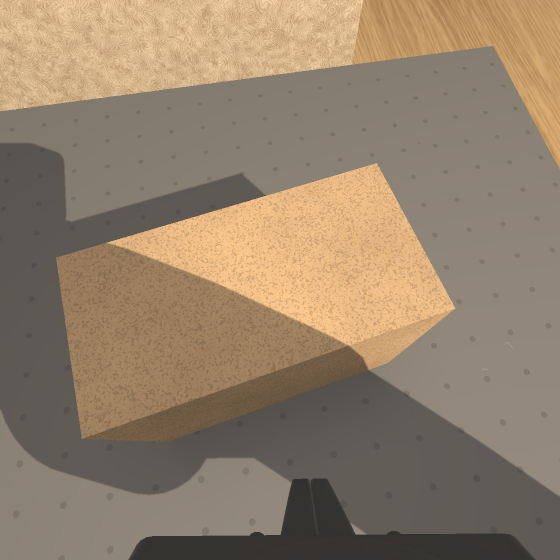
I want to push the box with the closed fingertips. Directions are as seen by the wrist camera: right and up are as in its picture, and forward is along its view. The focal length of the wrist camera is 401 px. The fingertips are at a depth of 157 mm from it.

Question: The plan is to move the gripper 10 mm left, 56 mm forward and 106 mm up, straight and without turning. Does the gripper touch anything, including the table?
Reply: Yes
